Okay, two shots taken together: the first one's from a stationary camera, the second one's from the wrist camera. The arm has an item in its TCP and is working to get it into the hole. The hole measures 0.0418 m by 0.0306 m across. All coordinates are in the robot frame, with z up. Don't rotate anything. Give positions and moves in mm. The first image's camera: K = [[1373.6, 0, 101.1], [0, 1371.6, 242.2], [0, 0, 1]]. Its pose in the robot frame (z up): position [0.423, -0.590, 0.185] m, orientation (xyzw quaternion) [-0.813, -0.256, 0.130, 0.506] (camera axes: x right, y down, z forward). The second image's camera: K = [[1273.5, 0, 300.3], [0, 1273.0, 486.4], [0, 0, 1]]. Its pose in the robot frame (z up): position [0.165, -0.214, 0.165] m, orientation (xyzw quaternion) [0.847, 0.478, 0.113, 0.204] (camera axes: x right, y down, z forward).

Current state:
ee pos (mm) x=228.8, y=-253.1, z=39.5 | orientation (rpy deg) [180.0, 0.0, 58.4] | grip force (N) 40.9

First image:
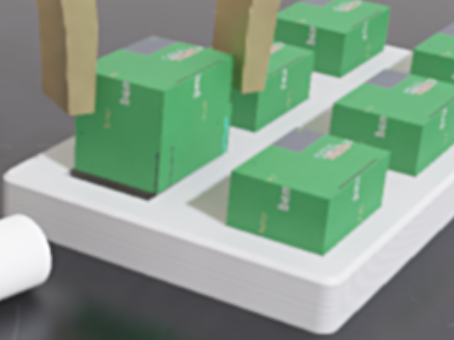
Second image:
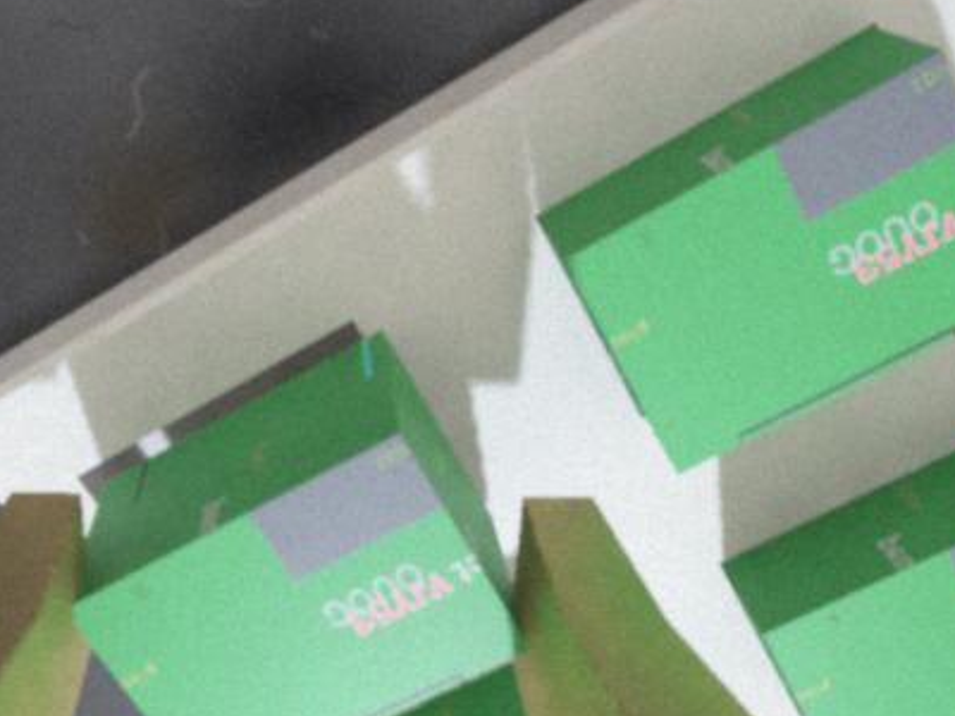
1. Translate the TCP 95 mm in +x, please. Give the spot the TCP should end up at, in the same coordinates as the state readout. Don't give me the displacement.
x=323.8, y=-253.1, z=39.5
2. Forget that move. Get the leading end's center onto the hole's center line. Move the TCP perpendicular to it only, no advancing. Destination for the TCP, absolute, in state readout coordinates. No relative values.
x=226.8, y=-255.9, z=39.5
